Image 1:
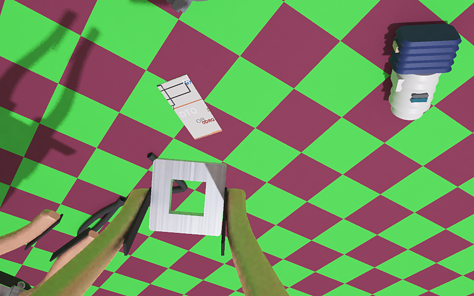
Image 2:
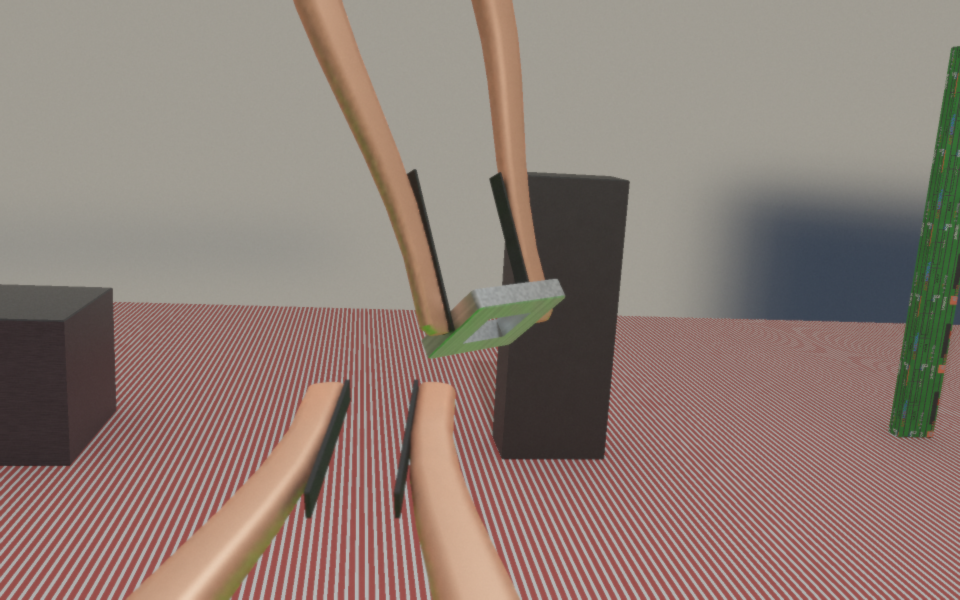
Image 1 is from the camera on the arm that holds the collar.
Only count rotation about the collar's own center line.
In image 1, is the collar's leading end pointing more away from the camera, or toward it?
Away
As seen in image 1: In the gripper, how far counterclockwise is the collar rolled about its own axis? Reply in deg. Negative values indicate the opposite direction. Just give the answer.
-4.8
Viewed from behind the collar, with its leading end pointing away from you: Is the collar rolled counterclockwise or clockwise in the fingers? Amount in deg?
Clockwise, 4.8°
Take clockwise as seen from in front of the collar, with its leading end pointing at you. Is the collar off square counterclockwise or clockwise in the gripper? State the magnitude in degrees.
Counterclockwise, 4.8°
